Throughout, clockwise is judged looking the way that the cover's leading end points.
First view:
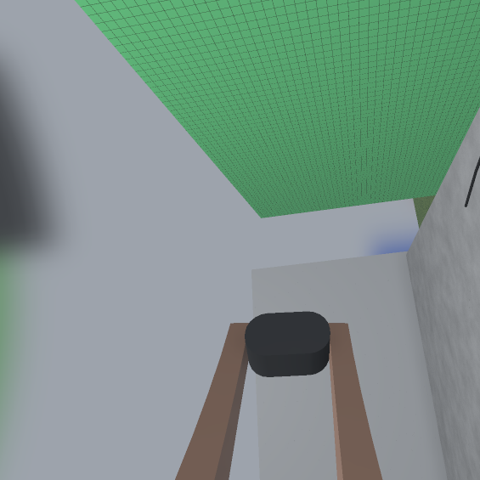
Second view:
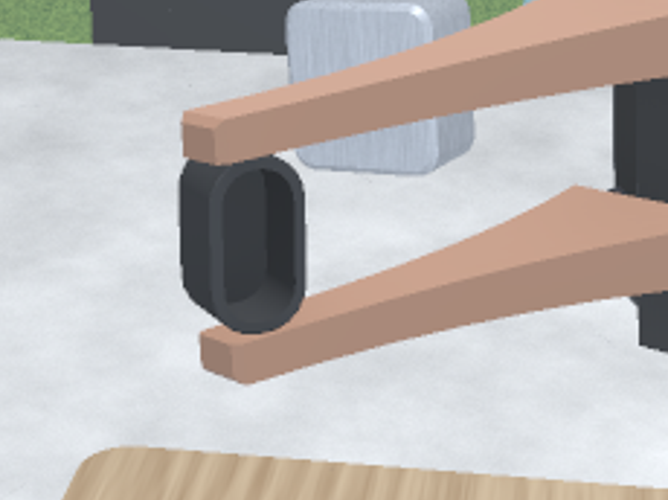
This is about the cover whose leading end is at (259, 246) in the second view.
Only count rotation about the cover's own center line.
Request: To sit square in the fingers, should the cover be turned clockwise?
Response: yes
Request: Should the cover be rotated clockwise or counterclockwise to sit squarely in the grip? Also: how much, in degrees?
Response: 3° clockwise
